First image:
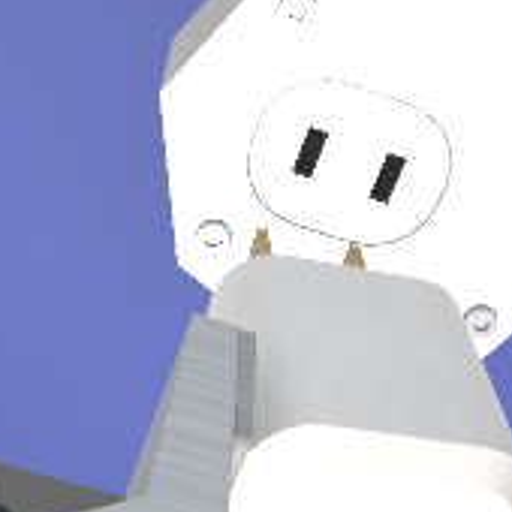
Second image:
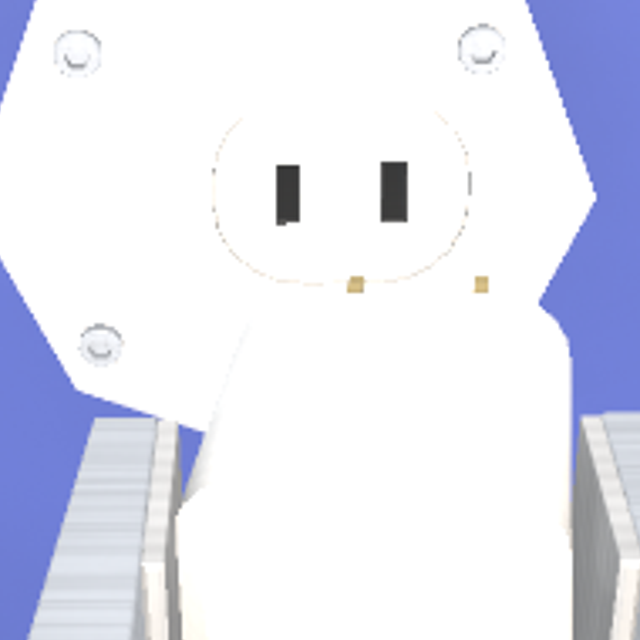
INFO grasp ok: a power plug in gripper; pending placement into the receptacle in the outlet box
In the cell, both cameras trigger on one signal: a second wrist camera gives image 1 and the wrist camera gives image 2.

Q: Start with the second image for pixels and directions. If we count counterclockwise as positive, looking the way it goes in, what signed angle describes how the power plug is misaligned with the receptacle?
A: 4°

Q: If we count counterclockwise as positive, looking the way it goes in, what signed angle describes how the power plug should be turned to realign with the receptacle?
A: -4°

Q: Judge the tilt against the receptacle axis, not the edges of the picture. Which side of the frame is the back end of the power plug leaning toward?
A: Left

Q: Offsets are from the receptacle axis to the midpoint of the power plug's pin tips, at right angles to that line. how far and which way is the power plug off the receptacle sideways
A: 7 mm right

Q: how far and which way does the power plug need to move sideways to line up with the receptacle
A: 7 mm left

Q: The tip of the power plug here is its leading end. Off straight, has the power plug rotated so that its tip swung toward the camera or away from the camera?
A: Away from the camera

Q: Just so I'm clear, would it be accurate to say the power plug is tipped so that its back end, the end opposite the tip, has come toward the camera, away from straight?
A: Yes

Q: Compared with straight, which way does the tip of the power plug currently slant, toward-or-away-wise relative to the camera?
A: Away from the camera

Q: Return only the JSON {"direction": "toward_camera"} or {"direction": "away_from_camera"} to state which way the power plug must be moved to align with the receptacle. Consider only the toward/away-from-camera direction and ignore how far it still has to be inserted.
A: {"direction": "away_from_camera"}

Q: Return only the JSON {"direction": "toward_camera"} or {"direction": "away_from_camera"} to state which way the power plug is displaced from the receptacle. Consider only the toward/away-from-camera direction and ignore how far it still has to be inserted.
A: {"direction": "toward_camera"}

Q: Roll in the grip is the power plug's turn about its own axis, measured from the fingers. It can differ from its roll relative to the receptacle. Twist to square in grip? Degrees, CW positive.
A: +4°

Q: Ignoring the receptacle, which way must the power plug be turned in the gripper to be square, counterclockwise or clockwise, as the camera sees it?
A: It must be turned clockwise in the gripper.

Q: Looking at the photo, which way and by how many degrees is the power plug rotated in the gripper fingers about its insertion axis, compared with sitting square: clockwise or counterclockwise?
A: counterclockwise, 4°
